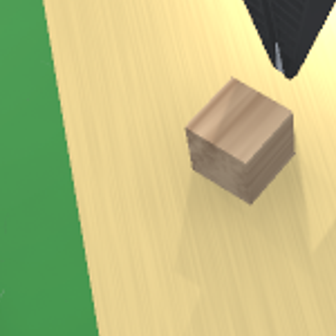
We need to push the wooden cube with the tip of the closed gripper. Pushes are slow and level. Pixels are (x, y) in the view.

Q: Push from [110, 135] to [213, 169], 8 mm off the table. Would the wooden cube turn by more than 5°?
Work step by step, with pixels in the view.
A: In the view, it goes mostly right.
The center of mass is at [241, 140]. Projected to the push's height, it's at [242, 150].
The push's line passes below the center of mass.
Pushing right, below the center of mass, turns it counterclockwise.
Answer: Yes.
